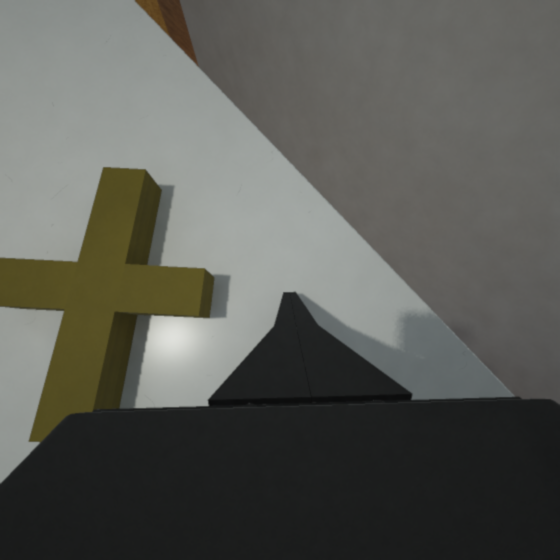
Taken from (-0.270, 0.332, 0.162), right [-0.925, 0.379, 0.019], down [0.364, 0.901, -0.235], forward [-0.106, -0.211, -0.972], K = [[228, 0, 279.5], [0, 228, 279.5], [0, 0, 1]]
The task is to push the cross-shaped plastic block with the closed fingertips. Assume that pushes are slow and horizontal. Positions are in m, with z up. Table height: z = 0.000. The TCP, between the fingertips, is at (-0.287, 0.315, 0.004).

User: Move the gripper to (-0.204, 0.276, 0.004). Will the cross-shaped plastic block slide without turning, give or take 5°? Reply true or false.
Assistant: true

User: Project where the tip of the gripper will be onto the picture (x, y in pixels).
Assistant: (158, 294)

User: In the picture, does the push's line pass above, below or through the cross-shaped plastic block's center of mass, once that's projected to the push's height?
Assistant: Through it

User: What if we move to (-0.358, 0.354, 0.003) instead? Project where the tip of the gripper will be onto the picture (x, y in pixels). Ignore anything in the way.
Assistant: (404, 315)

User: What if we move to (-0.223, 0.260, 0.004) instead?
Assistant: (178, 265)
